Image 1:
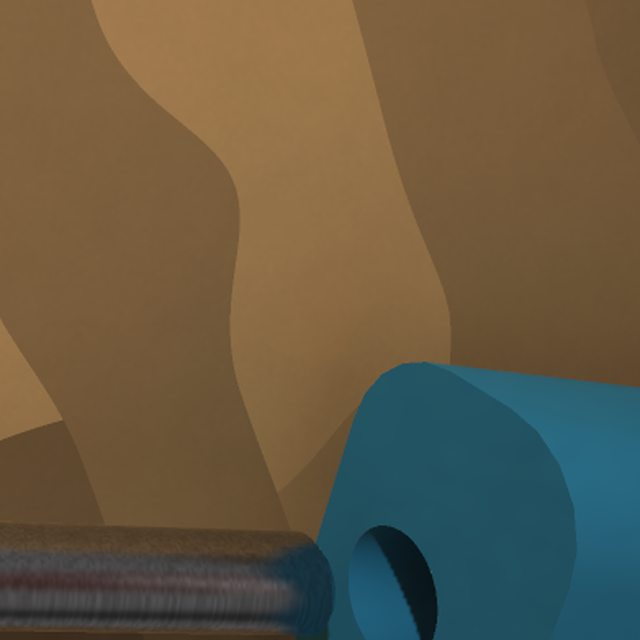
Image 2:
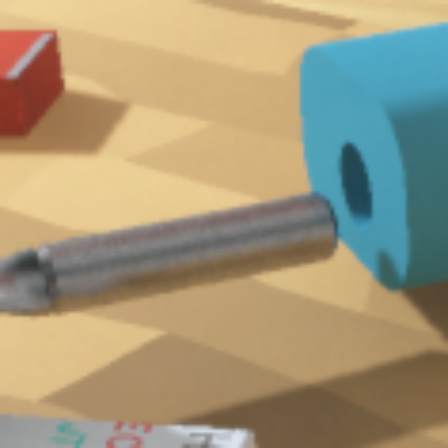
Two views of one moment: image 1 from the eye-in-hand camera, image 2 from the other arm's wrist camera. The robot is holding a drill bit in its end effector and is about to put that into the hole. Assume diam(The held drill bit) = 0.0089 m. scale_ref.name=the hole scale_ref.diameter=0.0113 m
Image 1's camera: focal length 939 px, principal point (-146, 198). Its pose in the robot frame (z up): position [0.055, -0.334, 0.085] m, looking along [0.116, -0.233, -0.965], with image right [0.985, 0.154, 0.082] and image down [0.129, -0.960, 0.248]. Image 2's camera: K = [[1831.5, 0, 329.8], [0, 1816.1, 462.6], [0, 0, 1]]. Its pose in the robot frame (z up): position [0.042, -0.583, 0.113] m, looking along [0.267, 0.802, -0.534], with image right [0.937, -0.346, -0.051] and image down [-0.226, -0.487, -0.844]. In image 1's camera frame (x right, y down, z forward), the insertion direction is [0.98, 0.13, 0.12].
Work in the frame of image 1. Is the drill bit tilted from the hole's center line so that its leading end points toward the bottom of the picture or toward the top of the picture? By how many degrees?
Up, 3°

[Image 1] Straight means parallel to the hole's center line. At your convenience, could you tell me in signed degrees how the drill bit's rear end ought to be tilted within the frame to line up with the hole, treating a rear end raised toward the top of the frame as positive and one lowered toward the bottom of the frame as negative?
+3°

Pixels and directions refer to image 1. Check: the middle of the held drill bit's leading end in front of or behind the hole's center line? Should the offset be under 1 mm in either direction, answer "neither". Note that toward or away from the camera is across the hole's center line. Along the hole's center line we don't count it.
Behind

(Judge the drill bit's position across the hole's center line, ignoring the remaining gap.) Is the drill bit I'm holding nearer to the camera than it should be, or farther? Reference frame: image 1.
It's farther than it should be.
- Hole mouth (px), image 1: (389, 592)
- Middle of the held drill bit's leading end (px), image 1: (310, 582)
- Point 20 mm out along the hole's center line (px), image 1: (175, 574)
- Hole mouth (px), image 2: (355, 185)
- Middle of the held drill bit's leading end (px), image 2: (327, 224)
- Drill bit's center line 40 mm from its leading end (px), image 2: (20, 285)
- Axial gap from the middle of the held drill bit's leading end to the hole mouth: 4.8 mm
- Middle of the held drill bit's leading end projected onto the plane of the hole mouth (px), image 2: (362, 217)
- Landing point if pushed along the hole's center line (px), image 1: (358, 586)
